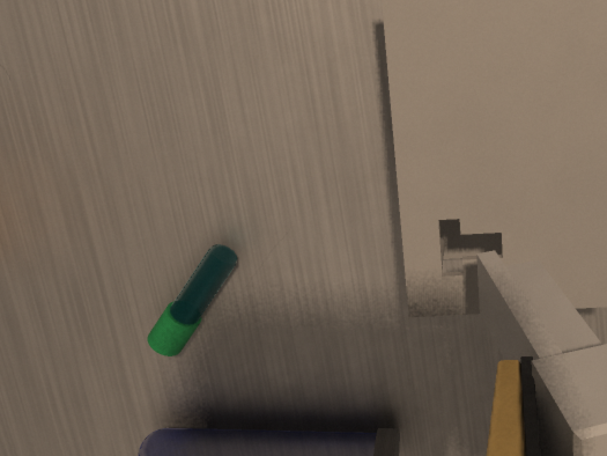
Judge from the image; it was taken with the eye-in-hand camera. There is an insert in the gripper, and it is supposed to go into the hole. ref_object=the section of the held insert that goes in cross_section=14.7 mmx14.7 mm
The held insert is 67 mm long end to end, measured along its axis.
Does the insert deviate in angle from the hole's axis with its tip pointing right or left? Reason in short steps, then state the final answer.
Tip at (508, 277)
50 mm back along its center line: (594, 408)
If it were straight, that would be at (514, 422)
The difference has a component of 80.6 px right
At about 5.82 px/mm, that's 80.6 / 5.82 = 13.8 mm
Its rear end leans asin(13.8 / 50) = 16° that way, so its tip points left
Answer: Left

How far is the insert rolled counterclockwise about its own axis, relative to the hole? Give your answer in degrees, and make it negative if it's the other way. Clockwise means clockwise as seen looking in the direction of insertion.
-1

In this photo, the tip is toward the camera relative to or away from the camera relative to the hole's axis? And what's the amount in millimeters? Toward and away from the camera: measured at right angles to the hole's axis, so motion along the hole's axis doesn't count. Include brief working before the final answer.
Tip at (508, 277), hole at (471, 246)
Gap along the axis ≈ 19.1 mm
Pushed straight in, it lands at (507, 240)
Its miss has a component of 6.7 px toward the camera
Scale that way ≈ 3.61 px/mm
Offset = 6.7 / 3.61 = 1.9 mm
Answer: Toward, 1.9 mm

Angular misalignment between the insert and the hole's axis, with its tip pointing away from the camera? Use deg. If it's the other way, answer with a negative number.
1

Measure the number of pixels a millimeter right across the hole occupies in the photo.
3.9
